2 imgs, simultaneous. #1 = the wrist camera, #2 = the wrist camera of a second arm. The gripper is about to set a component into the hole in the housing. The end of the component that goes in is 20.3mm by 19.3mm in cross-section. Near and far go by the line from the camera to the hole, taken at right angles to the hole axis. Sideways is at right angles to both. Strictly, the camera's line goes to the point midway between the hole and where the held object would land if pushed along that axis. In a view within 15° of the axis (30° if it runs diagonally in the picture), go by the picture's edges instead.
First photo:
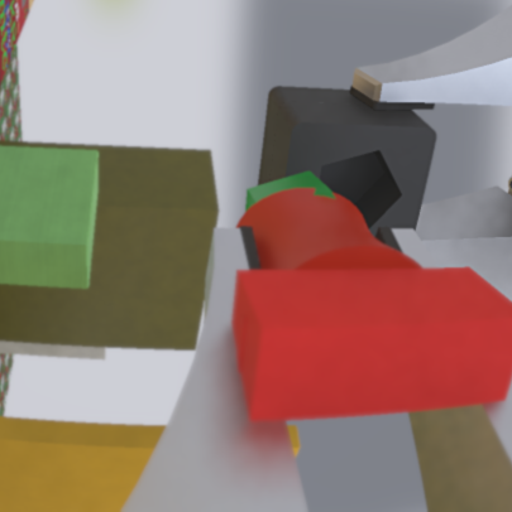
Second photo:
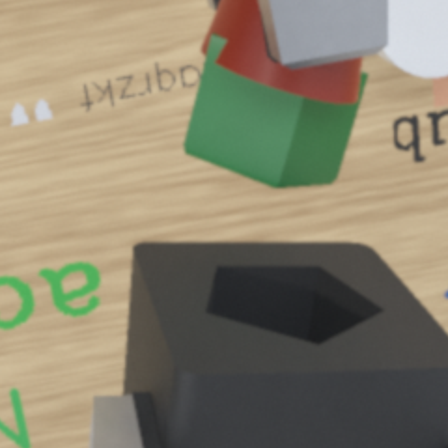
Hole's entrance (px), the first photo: (356, 194)
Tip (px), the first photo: (286, 219)
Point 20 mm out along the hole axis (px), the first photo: (387, 242)
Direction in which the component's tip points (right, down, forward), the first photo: [-0.02, -0.22, 0.98]
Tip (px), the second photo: (253, 161)
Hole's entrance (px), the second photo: (289, 298)
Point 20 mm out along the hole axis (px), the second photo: (310, 124)
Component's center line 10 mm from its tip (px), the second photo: (274, 84)
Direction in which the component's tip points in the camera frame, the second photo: [-0.18, 0.89, 0.41]
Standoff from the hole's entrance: 10 mm
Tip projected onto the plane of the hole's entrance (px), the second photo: (245, 237)
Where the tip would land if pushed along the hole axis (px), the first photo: (276, 195)

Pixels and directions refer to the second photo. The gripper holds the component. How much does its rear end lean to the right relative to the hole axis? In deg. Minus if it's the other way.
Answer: 10

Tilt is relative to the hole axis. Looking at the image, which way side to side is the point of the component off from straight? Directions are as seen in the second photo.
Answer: Left

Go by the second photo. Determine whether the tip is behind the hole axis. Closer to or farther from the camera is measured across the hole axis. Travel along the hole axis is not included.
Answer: Yes

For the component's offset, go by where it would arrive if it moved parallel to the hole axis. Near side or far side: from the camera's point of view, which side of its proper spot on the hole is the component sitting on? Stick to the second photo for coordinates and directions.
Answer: Far side

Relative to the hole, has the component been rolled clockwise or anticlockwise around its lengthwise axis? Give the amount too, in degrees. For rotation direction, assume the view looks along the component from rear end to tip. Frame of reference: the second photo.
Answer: 0°

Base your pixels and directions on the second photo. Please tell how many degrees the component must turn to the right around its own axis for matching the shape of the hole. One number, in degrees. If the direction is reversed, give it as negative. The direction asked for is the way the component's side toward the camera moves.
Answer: 0

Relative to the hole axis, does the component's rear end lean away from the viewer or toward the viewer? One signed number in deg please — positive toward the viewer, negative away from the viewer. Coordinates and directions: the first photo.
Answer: 9
